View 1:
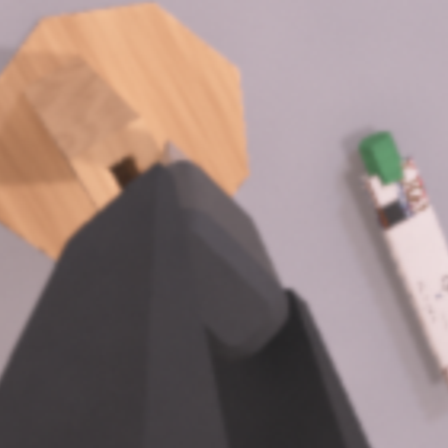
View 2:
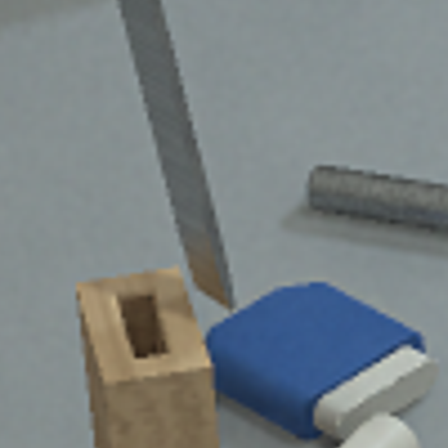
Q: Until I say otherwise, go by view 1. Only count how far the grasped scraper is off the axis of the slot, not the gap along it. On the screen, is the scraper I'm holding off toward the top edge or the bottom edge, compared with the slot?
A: top
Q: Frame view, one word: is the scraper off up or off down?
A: up
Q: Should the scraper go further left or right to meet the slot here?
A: left
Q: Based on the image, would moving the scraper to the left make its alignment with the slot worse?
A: No
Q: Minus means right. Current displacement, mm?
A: -9.5 mm
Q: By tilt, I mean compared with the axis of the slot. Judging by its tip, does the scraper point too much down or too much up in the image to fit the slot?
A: down
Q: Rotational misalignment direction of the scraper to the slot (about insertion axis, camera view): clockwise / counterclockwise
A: counterclockwise
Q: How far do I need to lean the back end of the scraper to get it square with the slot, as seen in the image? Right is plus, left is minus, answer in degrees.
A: 12°
